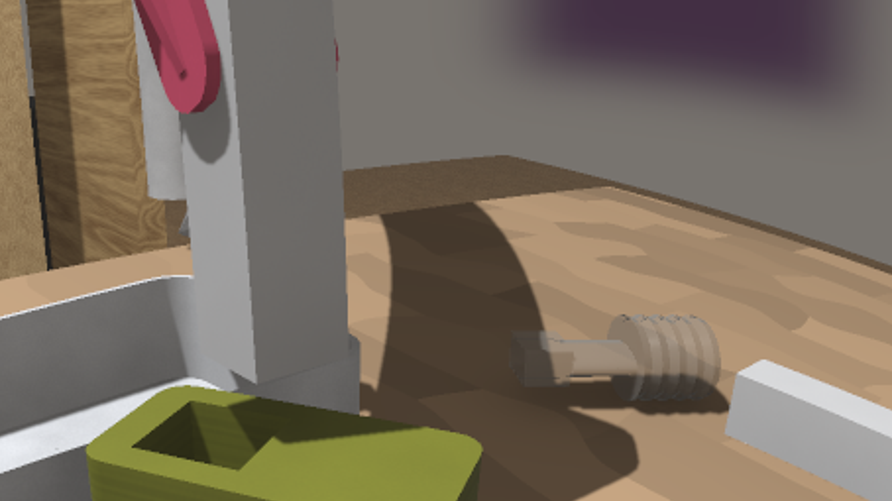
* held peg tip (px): (273, 355)
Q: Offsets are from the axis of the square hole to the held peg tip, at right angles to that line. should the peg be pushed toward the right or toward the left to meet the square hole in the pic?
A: toward the left
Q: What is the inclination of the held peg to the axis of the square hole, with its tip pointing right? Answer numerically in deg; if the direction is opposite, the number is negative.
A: +2
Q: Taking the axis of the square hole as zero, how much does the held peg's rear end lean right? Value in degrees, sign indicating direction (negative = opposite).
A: -2
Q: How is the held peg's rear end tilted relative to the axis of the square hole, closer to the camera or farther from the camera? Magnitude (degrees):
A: 1° farther
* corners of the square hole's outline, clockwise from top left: (130, 447), (190, 400), (291, 418), (238, 470)
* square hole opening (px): (212, 432)
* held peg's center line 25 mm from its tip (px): (267, 249)
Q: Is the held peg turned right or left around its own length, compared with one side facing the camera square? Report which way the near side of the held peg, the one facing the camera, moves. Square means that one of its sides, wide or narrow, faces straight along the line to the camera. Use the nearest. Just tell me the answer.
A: right
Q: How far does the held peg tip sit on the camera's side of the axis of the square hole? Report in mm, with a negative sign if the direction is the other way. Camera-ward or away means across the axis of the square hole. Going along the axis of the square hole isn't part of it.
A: -9.3
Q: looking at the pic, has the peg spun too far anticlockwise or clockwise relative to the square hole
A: clockwise
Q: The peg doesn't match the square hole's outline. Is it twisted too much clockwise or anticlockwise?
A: clockwise
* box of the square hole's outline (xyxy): [130, 400, 291, 470]
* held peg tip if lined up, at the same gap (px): (209, 373)
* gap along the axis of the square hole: 14.7 mm
